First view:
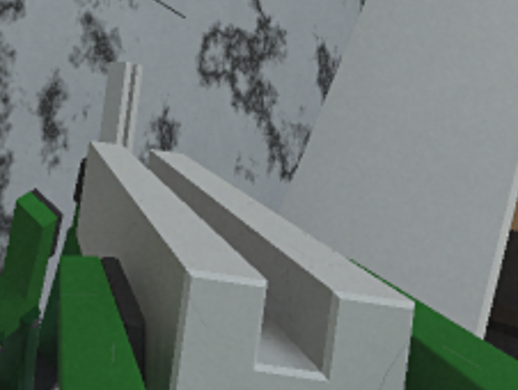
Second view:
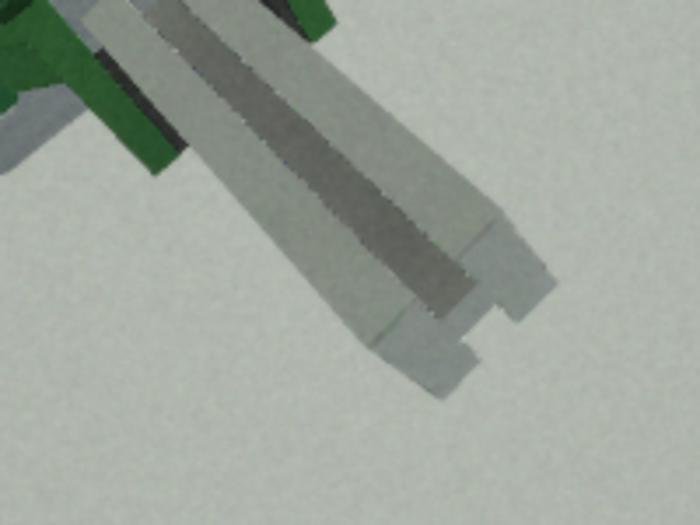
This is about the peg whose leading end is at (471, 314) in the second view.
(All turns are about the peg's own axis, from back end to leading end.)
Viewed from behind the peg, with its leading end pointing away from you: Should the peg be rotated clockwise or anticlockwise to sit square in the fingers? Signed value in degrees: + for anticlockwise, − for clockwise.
+7.8
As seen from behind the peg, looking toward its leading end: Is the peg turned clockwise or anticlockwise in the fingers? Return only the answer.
clockwise
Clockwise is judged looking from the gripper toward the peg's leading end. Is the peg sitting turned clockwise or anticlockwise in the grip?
clockwise
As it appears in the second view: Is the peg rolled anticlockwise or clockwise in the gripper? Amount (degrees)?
anticlockwise, 7.8°
